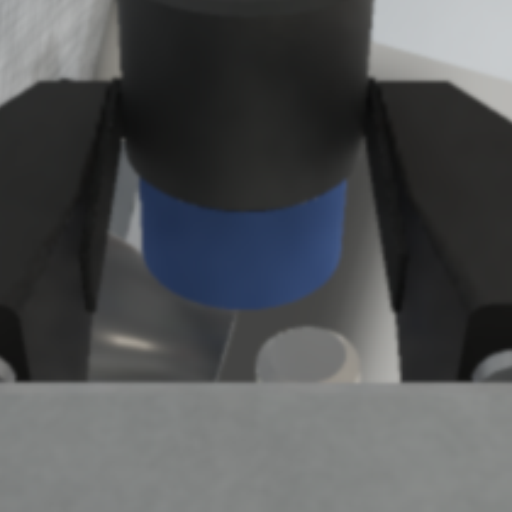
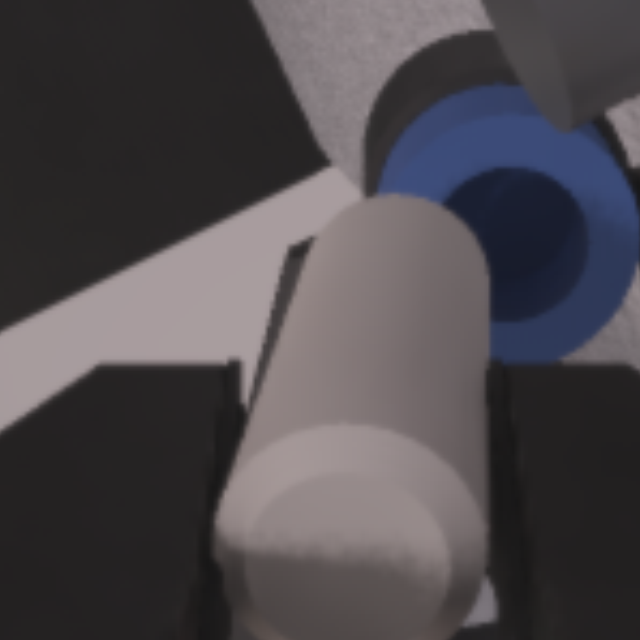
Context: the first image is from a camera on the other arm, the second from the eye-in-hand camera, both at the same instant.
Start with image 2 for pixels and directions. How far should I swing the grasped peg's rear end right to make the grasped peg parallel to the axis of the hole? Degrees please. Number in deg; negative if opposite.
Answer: +4
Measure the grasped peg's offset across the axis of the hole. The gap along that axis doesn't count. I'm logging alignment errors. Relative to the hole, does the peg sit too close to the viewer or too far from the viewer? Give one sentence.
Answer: It sits too close to the viewer.
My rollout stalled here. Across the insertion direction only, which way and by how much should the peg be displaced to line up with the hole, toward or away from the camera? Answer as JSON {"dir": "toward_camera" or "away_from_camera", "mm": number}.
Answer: {"dir": "away_from_camera", "mm": 6}
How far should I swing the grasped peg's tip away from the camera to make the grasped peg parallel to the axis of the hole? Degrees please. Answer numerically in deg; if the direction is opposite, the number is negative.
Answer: -1
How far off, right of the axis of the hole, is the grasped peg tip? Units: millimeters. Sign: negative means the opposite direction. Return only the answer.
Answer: -10
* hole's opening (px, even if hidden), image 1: [241, 243]
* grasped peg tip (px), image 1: [307, 354]
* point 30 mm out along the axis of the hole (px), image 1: [238, 410]
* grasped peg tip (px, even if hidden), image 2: [397, 279]
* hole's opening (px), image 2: [509, 246]
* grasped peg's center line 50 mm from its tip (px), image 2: [354, 523]
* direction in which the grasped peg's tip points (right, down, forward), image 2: [0.06, -0.39, 0.92]
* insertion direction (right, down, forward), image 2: [-0.01, -0.41, 0.91]
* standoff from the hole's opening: 26 mm
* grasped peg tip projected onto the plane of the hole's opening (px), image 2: [392, 200]
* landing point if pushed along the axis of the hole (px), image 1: [316, 212]
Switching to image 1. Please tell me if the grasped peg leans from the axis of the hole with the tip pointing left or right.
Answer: left
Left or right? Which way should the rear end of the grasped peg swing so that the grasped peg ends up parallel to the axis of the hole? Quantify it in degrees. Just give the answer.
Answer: left, 3°
